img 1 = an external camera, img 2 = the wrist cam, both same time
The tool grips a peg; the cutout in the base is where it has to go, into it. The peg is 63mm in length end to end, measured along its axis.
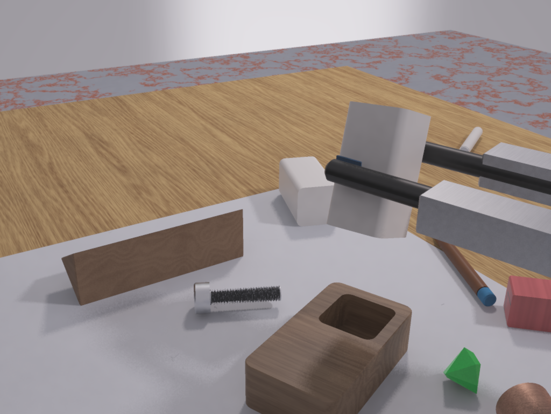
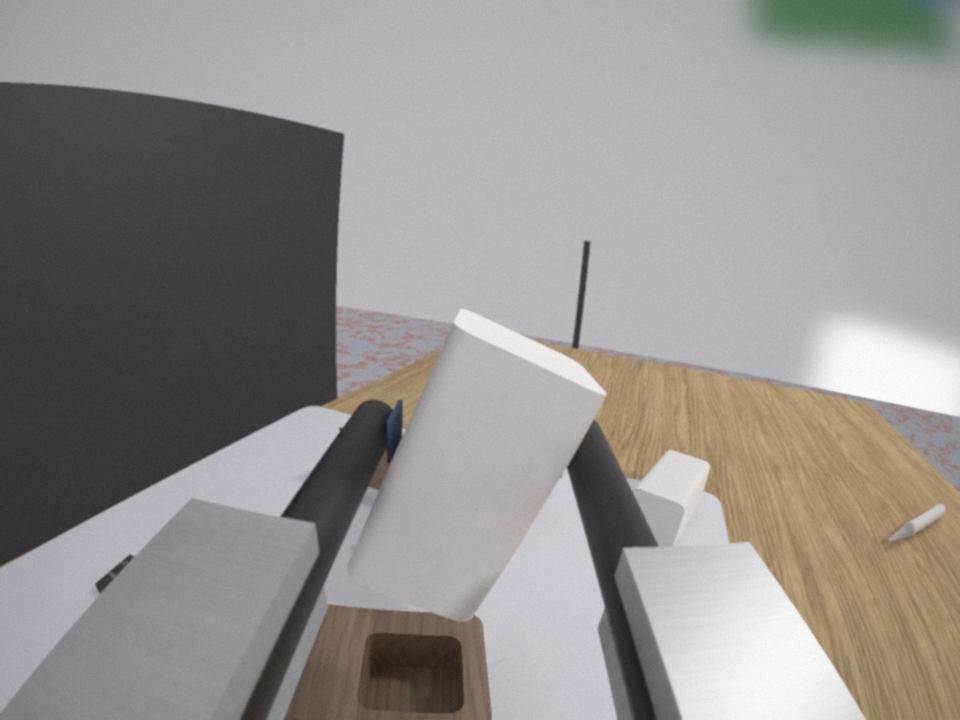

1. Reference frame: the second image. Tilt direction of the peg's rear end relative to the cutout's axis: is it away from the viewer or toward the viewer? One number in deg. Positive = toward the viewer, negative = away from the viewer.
-1
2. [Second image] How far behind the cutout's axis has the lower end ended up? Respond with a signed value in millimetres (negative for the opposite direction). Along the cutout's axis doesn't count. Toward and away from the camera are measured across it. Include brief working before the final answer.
The second image: lower end at (417, 562), cutout at (412, 671)
The first image: lower end at (366, 230), cutout at (357, 315)
Let g be the gap along the axis, d the offset away from the second image's camera, and s the offset to the right in the second image
s ≈ 2.1 mm
In the second image it looks 28.9 mm out along the axis: 0.57 g + 0.82 d - 0.01 s = 28.9
In the first image it looks 43.5 mm out along the axis: 0.82 g + 0.21 d + 0.53 s = 43.5
Solving: g = 51.9 mm, d = -0.8 mm
Answer: -0.8
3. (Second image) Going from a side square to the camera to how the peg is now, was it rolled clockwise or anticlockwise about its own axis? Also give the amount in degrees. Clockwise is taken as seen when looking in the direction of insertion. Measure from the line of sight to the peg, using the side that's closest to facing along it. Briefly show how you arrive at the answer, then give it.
Across its lower end, its midline runs from (358, 538) to (474, 584)
Square to the camera, that would run from (361, 532) to (473, 590)
So it's rolled about 9° anticlockwise
Answer: Anticlockwise, 9°
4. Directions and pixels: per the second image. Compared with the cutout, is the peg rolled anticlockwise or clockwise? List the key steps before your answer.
Across its lower end, its midline runs from (358, 538) to (474, 584)
Matched to the cutout, that would run from (357, 541) to (474, 580)
So it's rolled about 5° clockwise
Answer: Clockwise
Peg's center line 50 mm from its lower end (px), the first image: (385, 134)
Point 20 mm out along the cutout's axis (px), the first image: (359, 284)
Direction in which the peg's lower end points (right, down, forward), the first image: [-0.18, 0.98, 0.11]
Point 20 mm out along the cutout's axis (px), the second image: (410, 635)
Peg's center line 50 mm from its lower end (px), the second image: (501, 398)
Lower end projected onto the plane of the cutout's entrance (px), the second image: (418, 672)
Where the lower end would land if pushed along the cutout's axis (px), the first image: (359, 314)
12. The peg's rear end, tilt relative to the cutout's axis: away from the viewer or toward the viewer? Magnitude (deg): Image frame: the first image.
Away, 20°
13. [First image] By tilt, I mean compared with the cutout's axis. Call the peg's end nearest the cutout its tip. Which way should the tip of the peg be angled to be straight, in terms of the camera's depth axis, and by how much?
Away from the camera, 20°
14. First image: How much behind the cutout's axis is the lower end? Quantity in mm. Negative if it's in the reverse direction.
1.8
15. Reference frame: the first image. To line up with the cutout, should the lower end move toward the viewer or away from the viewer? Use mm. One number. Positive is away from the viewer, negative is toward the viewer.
-1.8
